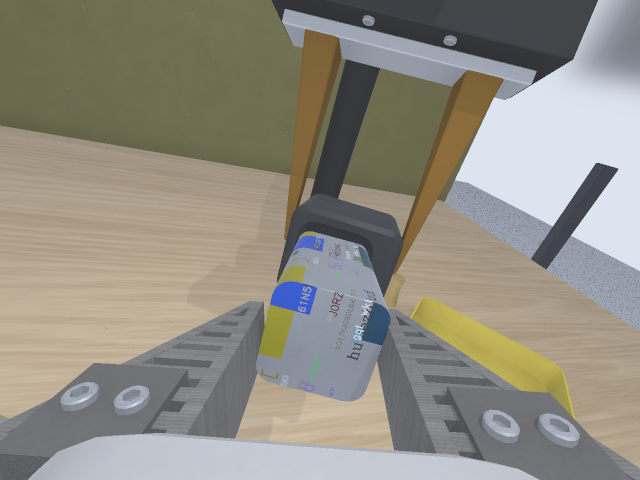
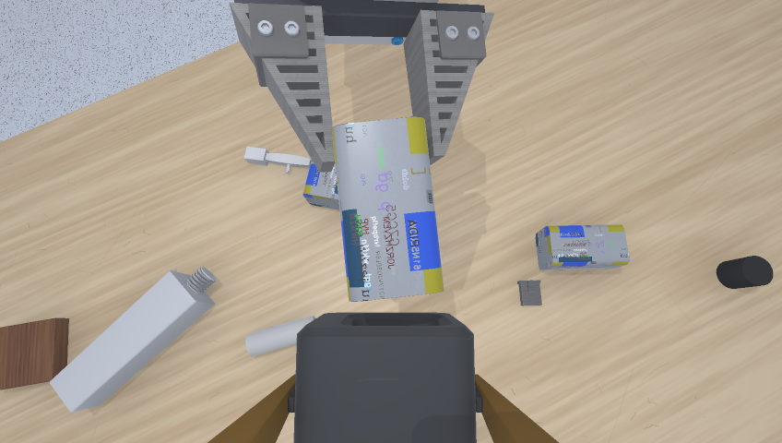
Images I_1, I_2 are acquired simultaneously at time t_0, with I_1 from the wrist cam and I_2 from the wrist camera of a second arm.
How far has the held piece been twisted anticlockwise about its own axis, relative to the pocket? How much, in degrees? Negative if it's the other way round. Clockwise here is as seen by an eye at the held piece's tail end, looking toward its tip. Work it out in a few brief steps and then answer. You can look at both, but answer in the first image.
Across its tip, its midline runs from (293, 261) to (359, 279)
Matched to the pocket, that would run from (293, 260) to (359, 279)
So it's rolled about 1° anticlockwise
Final answer: 1
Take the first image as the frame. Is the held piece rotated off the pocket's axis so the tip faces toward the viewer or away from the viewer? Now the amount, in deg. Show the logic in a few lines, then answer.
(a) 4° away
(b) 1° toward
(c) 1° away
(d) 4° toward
If it were straight, the held piece would be seen about 24° from end-on
It's seen about 20° from end-on
Its tail end leans 24 - 20 = 4° toward the viewer, so its tip points away from the viewer
Final answer: a
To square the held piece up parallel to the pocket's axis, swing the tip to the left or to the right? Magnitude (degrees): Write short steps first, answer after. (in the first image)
Tip at (326, 270)
50 mm back along its center line: (321, 333)
If it were straight, that would be at (300, 338)
The difference has a component of 18.2 px to the right
At about 3.61 px/mm, that's 18.2 / 3.61 = 5.0 mm
Its tail end leans asin(5.0 / 50) = 6° that way, so its tip points to the left
Final answer: 6° right
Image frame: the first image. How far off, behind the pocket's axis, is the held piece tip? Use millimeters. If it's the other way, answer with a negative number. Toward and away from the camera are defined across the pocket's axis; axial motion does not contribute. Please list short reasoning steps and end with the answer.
The first image: tip at (326, 270), pocket at (329, 263)
The second image: tip at (395, 291), pocket at (395, 318)
Let g be the gap along the axis, d the offset away from the first image's camera, and s the offset to the right in the first image
s ≈ 0.0 mm
In the first image it looks 3.0 mm out along the axis: 0.39 g + 0.92 d = 3.0
In the second image it looks 9.1 mm out along the axis: 0.99 g + 0.11 d + 0.01 s = 9.1
Solving: g = 9.3 mm, d = -0.7 mm
Final answer: -0.7
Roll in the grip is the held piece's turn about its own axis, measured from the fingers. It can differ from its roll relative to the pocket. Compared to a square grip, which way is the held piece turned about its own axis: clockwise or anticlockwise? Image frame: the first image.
clockwise
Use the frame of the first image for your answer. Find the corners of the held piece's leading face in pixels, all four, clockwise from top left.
(301, 228), (370, 247), (350, 309), (285, 292)
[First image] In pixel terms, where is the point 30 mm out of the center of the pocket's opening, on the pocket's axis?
(317, 292)
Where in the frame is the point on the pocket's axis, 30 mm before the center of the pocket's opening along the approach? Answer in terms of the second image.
(395, 231)
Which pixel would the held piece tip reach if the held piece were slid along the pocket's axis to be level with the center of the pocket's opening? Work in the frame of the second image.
(395, 319)
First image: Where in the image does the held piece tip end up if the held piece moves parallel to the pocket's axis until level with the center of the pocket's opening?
(329, 262)
